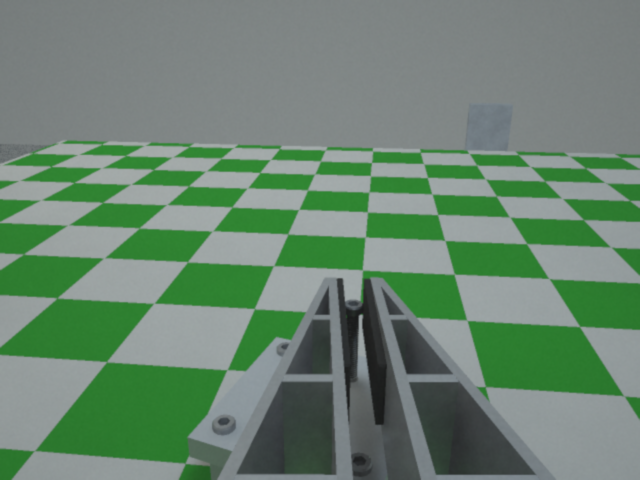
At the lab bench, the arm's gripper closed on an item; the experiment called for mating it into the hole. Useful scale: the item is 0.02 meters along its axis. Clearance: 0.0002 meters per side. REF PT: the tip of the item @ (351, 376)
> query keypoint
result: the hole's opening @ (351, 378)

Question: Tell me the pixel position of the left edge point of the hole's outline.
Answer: (344, 378)

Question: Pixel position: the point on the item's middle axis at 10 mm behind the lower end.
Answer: (352, 340)

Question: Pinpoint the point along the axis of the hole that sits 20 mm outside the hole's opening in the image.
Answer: (353, 305)

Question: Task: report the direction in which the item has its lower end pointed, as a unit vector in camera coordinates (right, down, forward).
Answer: [0.00, 0.93, 0.37]

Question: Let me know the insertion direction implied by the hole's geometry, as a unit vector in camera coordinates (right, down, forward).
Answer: [0.00, 0.93, 0.37]

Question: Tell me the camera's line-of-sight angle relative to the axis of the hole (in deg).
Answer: 54

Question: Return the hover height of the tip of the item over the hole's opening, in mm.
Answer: 1

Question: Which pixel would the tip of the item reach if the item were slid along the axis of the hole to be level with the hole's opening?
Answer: (351, 379)

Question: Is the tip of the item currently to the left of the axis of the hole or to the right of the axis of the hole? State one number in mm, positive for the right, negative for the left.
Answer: 0

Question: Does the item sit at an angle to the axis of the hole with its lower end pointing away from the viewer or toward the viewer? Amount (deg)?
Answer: 0 degrees
